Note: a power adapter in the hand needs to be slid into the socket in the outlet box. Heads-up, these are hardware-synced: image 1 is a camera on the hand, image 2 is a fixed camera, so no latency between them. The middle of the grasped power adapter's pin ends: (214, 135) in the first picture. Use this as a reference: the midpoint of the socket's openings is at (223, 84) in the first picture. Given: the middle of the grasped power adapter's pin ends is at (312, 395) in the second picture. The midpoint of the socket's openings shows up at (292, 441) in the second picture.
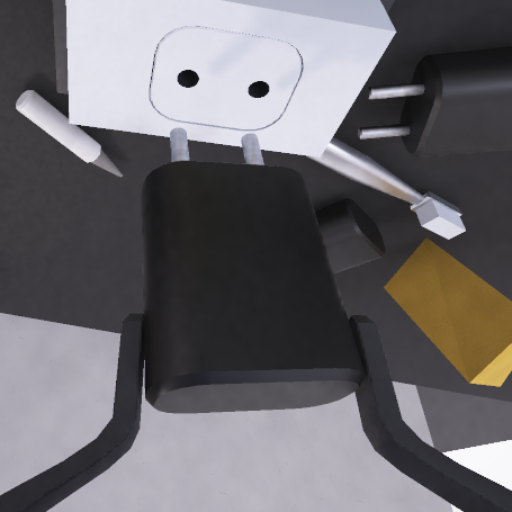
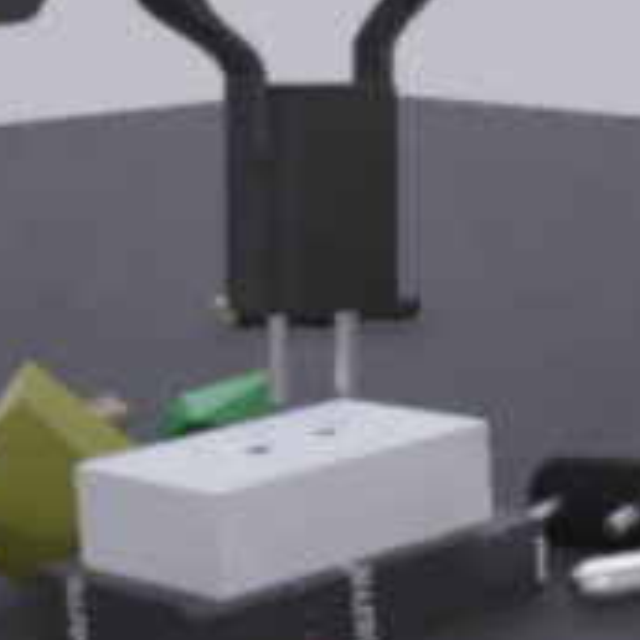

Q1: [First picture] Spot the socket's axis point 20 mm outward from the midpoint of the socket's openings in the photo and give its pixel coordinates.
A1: (227, 138)
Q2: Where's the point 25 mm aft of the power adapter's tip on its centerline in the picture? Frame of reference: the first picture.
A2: (226, 213)
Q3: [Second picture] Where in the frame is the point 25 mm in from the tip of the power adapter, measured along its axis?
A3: (312, 274)
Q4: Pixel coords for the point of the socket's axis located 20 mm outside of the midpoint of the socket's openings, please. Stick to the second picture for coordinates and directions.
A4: (286, 347)
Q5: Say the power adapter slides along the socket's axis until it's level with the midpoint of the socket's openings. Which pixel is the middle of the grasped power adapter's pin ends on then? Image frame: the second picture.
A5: (315, 447)
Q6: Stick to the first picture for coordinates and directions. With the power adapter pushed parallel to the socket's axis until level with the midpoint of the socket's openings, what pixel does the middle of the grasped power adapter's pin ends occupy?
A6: (212, 107)
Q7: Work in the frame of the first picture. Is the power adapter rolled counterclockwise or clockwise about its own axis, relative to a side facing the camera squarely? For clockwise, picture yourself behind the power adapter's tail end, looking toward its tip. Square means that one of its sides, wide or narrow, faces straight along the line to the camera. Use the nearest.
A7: Clockwise
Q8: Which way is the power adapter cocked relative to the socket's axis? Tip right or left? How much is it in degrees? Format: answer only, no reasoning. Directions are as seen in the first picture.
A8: 5 degrees left
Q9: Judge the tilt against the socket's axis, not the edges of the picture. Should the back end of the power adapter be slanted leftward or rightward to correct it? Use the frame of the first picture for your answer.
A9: It should be slanted leftward.
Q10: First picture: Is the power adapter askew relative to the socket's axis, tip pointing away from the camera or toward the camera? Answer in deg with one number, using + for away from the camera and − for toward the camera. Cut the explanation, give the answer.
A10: -1
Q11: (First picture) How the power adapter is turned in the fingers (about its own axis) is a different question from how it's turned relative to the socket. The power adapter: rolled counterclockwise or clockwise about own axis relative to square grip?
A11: Clockwise
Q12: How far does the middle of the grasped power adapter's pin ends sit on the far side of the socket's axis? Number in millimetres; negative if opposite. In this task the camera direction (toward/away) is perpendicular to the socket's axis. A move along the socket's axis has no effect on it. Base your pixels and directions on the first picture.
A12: 7.5
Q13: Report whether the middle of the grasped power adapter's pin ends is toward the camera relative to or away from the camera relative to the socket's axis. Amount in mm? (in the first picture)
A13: 7.5 mm away
